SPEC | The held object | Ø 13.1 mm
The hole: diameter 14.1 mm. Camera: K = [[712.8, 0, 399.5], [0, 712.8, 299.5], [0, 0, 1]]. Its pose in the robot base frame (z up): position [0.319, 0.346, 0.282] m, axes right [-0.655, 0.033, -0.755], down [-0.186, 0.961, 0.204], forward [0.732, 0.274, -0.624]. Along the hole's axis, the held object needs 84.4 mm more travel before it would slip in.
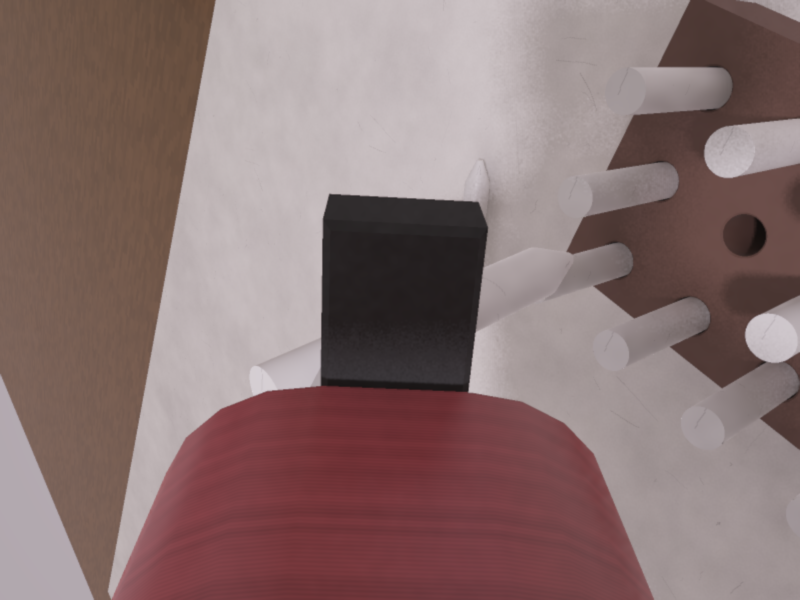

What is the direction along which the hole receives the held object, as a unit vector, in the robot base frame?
[0.00, 0.00, -1.00]
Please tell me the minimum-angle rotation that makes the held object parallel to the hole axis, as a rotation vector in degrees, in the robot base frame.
[8, -2, 0]
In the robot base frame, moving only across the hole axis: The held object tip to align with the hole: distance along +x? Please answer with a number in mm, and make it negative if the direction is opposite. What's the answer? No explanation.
-7.8
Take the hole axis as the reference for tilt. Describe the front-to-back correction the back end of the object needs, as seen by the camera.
Leaning toward the camera
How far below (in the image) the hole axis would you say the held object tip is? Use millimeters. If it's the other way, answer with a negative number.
-8.2
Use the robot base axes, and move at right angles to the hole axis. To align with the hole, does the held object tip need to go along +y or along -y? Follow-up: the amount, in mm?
+y, 5.6 mm
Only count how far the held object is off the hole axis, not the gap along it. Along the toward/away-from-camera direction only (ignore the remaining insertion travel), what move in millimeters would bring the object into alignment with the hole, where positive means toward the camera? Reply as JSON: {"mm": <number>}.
{"mm": 5.0}
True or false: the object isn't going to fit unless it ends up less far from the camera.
True
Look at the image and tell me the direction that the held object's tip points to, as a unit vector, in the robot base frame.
[-0.04, -0.14, -0.99]
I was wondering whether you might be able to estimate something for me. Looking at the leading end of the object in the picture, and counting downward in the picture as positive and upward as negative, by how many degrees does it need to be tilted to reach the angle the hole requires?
+6°
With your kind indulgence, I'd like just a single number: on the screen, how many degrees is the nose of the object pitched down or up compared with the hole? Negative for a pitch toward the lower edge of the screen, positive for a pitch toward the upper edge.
+6°
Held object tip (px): [568, 258]
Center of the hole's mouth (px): [743, 235]
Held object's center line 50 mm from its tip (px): [425, 324]
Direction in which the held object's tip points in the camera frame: [0.77, -0.33, 0.55]
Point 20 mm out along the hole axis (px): [714, 245]
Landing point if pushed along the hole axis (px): [721, 216]
